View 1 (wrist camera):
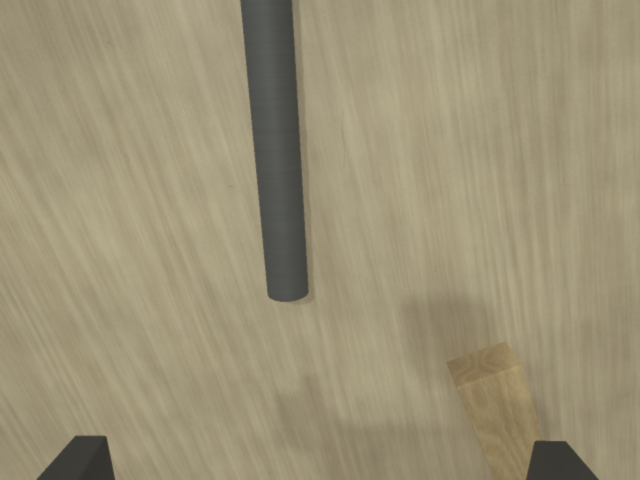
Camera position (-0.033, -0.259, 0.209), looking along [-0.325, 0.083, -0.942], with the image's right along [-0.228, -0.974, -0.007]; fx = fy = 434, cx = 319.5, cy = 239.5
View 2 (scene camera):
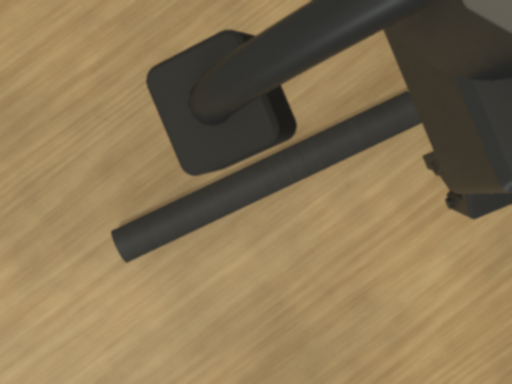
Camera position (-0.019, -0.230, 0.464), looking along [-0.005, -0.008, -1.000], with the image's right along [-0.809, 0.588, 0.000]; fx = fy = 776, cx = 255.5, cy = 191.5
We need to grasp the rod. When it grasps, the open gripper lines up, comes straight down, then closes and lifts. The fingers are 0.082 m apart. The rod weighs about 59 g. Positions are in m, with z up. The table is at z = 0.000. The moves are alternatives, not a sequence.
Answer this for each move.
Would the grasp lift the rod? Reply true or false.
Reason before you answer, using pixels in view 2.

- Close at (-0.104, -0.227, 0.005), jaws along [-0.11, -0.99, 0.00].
Open fingertips: (341, 57) and (410, 178)
Their height above the table: 0.005 m
Way in: clear.
The fingers overlap it by 0.016 m from their tips.
Width at the pads: 0.020 m
Once gripped, the pads press on it head-on.
Weight: about 59 g
Center of mass: (266, 176), 0.074 m horizontally from the middle of where it's gripped
The pads can hold that.
Answer: true

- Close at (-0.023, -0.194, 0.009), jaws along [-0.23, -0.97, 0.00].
Open fingertips: (271, 180) and (325, 309)
Their height above the table: 0.009 m
Way in: a finger hits the rod at (281, 169).
Answer: false
